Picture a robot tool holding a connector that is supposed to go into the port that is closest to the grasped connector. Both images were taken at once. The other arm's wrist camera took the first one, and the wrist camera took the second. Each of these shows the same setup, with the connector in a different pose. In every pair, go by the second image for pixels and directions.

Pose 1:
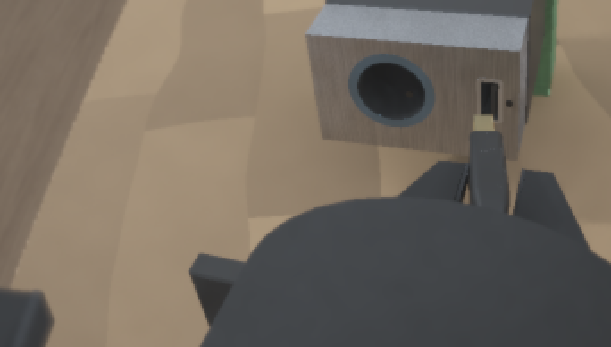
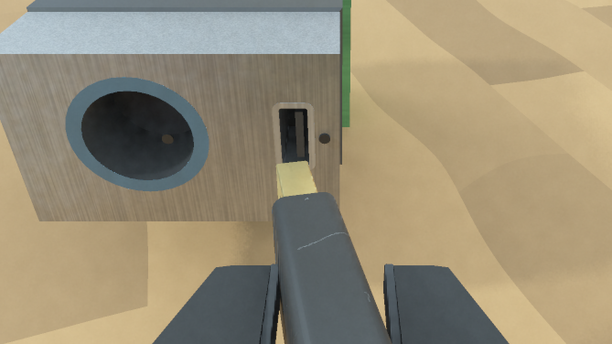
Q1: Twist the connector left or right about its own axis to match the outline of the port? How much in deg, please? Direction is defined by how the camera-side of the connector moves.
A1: 0°
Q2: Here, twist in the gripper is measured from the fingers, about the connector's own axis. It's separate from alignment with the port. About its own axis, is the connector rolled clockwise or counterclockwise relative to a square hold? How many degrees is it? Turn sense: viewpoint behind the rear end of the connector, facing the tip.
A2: counterclockwise, 1°
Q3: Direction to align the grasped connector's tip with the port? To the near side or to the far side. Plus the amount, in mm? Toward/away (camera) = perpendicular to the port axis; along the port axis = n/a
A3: far side, 2 mm
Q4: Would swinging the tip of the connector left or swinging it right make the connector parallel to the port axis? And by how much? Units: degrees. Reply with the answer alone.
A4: right, 10°
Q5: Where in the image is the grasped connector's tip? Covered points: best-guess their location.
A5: [293, 199]
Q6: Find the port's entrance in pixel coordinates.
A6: [294, 137]
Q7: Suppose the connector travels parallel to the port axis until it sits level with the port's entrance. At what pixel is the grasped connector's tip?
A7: [301, 129]
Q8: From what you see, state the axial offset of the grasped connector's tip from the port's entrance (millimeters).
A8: 17 mm

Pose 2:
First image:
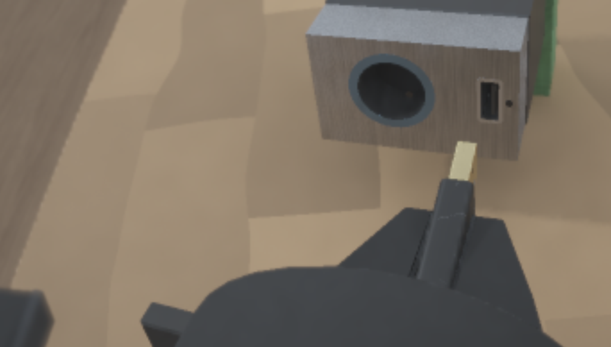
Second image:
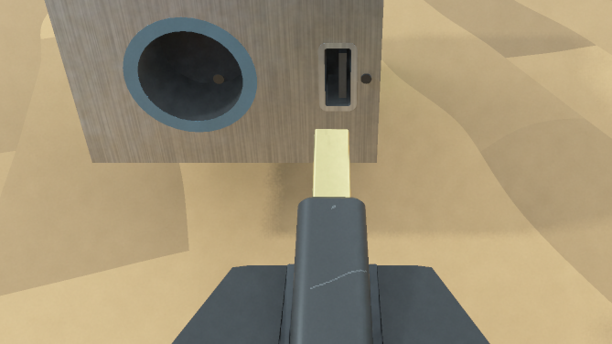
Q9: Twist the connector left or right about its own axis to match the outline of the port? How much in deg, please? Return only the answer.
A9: left, 1°
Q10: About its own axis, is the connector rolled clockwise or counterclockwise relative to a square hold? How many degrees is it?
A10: clockwise, 1°
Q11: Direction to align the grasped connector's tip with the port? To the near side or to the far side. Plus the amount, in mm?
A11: far side, 3 mm
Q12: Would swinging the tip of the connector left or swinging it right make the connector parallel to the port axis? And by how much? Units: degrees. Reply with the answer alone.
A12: right, 1°
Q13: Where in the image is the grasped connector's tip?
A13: [331, 158]
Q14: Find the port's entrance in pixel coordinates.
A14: [337, 78]
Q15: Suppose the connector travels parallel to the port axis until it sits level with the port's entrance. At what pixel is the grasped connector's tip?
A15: [333, 64]
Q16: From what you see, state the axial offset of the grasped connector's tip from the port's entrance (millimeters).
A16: 27 mm
